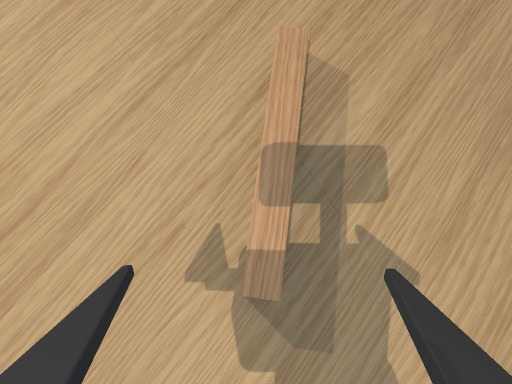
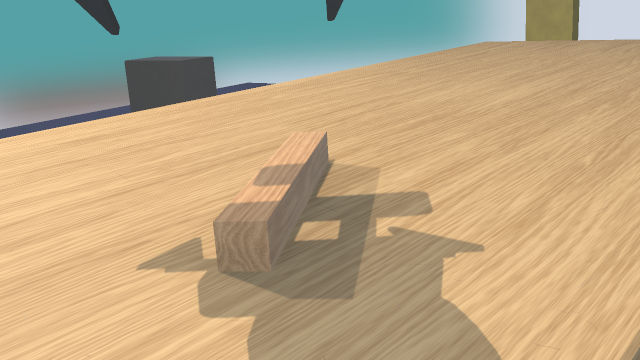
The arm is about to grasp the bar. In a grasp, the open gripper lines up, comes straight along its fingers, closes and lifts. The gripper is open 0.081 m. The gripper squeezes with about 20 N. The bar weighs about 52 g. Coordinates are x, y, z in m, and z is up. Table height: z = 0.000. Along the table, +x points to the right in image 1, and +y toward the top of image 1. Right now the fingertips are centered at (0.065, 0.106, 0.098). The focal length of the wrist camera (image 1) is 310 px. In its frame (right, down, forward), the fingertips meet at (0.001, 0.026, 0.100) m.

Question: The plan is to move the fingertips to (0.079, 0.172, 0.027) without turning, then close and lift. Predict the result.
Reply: The fingers miss it, and close on air.

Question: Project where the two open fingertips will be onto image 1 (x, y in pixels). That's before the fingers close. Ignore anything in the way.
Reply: (215, 159) and (350, 160)

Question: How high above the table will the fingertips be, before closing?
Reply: 0.027 m

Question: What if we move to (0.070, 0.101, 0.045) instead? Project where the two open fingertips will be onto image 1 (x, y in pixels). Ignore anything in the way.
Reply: (186, 283) and (355, 286)

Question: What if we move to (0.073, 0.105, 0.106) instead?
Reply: (150, 273) and (425, 276)

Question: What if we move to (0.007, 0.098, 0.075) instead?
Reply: (5, 292) and (214, 295)

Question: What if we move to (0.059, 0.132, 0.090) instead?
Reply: (133, 198) and (352, 200)

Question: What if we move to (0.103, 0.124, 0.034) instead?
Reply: (254, 238) and (406, 239)

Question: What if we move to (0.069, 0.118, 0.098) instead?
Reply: (149, 230) and (392, 233)

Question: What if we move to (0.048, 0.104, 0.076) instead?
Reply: (112, 275) and (319, 277)
